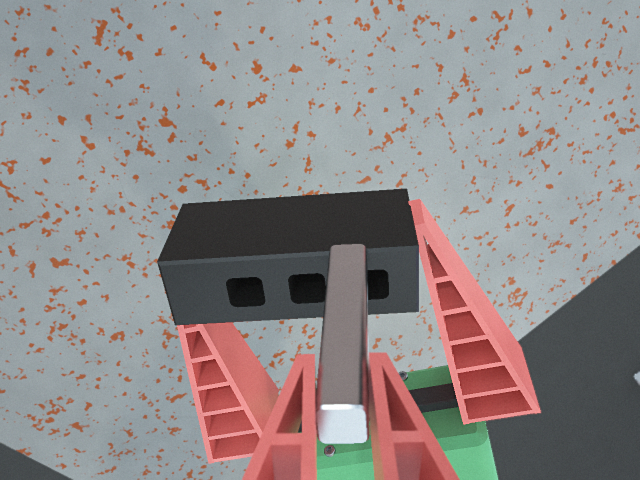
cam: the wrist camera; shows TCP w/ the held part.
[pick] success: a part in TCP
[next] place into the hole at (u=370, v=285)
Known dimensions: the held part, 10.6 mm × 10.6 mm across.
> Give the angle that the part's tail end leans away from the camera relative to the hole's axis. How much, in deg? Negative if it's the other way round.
-3
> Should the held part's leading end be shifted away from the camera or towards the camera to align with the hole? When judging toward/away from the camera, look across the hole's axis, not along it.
Away
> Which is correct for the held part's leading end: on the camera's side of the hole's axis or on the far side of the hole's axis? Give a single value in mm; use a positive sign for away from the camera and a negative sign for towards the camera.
-10.7
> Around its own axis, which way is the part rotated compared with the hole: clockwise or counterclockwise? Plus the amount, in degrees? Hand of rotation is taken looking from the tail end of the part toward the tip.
0°
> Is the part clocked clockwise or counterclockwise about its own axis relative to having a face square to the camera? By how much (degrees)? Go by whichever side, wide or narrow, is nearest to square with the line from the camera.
Counterclockwise, 6°
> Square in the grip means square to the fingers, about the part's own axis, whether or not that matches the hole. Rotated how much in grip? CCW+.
+4°
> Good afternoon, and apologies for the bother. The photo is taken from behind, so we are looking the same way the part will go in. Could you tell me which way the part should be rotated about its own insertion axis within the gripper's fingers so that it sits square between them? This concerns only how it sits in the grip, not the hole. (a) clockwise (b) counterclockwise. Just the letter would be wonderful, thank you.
a
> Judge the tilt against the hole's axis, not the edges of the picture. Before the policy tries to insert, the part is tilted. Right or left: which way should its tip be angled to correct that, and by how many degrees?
Left, 2 degrees
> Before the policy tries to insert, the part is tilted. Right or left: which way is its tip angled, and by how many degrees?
Right, 2 degrees
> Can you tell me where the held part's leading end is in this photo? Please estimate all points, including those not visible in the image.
(348, 259)
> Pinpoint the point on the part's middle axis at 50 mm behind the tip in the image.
(343, 379)
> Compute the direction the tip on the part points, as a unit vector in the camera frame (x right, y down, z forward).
[0.06, -0.50, 0.87]
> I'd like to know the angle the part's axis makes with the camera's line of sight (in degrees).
32°
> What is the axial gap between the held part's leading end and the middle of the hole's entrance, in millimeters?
1.5 mm
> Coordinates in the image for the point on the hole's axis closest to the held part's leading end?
(370, 288)
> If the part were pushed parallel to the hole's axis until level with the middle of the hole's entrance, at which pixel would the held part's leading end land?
(348, 256)
